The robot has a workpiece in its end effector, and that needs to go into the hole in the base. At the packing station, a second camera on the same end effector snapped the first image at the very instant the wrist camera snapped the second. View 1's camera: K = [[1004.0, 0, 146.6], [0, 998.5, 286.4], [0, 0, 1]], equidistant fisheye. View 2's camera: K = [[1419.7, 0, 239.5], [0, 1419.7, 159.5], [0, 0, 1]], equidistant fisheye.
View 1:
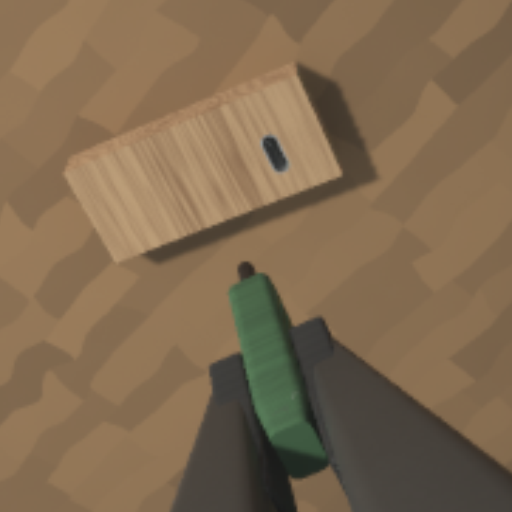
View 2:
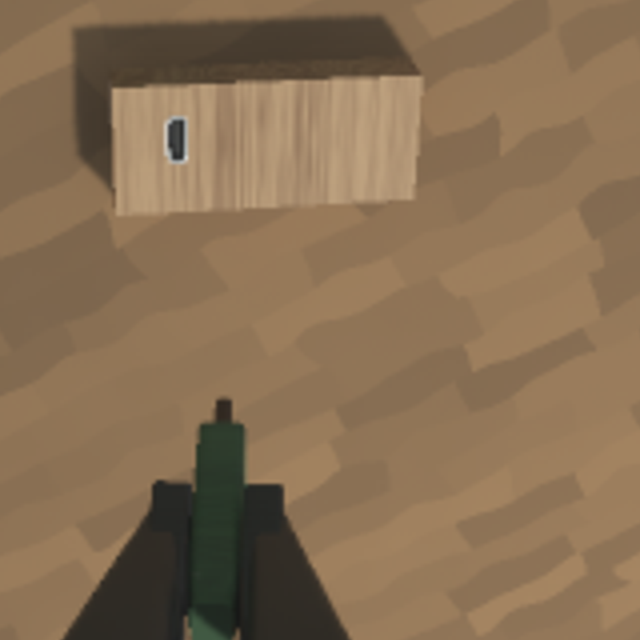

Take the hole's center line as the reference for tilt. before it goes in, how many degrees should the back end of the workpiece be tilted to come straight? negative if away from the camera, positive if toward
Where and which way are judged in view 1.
-3°
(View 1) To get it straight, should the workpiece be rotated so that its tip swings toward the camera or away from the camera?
Toward the camera
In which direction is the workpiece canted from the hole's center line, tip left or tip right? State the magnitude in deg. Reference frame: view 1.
8 deg left
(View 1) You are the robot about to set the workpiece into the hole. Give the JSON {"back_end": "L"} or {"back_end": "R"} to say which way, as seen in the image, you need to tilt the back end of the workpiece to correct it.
{"back_end": "L"}
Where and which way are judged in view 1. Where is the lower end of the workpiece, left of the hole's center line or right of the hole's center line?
Left
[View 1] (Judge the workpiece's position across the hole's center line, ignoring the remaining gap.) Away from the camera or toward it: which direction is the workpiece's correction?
Away from the camera.
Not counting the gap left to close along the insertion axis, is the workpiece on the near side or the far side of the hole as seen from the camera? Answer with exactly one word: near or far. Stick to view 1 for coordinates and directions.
near
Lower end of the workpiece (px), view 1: (252, 283)
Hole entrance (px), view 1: (275, 153)
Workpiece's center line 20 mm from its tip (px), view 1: (272, 351)
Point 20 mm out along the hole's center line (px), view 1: (276, 194)
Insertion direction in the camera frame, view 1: [0.10, -0.52, 0.85]
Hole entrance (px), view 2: (177, 139)
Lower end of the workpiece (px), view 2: (224, 419)
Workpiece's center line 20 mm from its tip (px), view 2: (218, 509)
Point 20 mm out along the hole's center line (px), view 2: (188, 189)
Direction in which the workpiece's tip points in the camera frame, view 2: [0.02, -0.43, 0.90]
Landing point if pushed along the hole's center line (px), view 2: (177, 193)
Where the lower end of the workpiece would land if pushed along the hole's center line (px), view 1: (255, 111)
